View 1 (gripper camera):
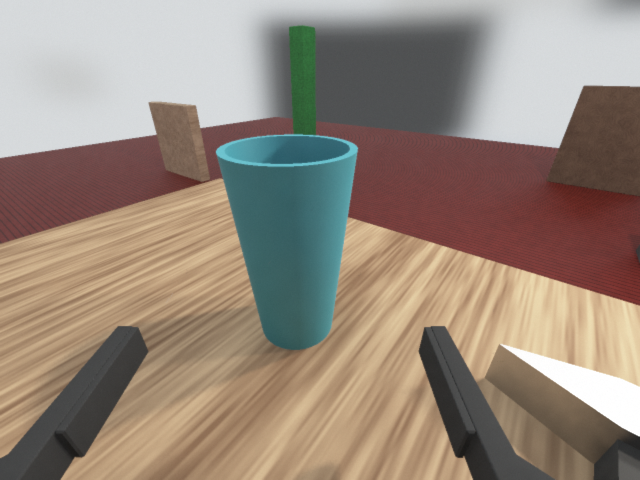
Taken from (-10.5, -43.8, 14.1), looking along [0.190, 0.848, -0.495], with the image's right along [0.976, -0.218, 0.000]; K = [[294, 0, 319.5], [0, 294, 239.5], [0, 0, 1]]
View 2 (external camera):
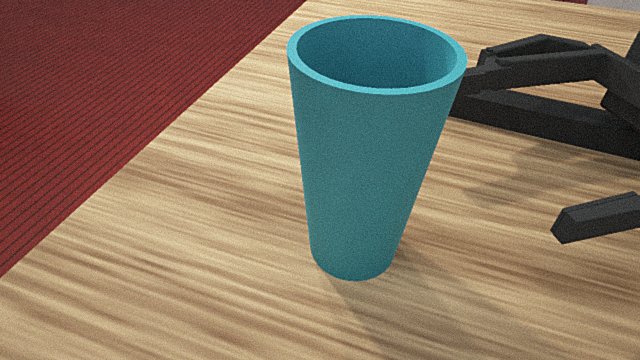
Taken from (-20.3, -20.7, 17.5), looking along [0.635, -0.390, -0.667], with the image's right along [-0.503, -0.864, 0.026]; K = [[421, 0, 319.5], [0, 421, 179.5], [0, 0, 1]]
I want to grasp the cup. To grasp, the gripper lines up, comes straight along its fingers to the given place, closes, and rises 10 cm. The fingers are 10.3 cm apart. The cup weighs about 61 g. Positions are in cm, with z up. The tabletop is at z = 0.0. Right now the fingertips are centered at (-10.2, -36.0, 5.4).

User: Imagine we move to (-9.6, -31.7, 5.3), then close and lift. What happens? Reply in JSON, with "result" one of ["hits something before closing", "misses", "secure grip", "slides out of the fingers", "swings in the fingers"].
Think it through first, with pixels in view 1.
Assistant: Open fingertips: (184, 272) and (388, 272)
Their height above the table: 5.3 cm
Way in: clear.
The fingers overlap it by 0.8 cm from their tips.
They meet a corner or a slope.
That's too steep for friction to hold.
Answer: {"result": "slides out of the fingers"}

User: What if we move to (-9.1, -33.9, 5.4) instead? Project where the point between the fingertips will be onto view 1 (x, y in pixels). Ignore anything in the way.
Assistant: (303, 297)

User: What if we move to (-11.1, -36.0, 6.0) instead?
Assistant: (257, 332)
